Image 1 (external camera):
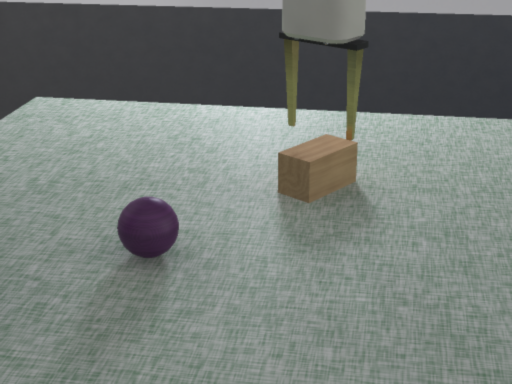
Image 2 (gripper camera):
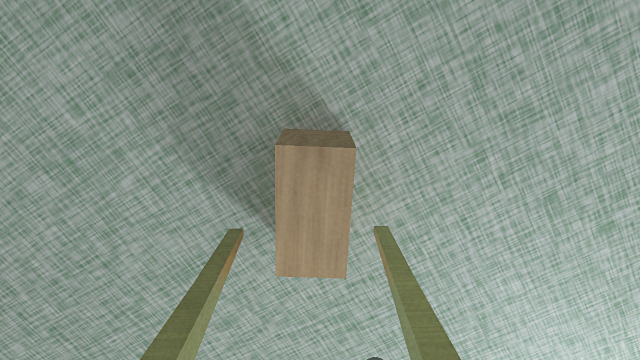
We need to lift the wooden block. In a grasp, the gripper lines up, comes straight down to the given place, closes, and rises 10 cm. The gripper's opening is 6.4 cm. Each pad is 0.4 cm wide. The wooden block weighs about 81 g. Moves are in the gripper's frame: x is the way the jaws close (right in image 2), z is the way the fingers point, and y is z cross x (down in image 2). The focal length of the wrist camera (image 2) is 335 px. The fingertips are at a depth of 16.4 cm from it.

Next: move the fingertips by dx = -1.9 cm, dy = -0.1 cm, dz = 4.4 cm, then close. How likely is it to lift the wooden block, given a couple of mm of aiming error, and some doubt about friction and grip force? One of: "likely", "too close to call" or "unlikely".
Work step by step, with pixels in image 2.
Open fingertips: (227, 196) and (331, 194)
Their height above the table: 1.5 cm
Way in: a finger hits the wooden block at (342, 210).
Answer: unlikely

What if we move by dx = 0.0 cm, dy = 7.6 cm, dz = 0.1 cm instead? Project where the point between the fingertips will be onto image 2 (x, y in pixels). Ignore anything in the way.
(312, 347)

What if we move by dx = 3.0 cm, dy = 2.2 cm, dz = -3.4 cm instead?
(380, 314)
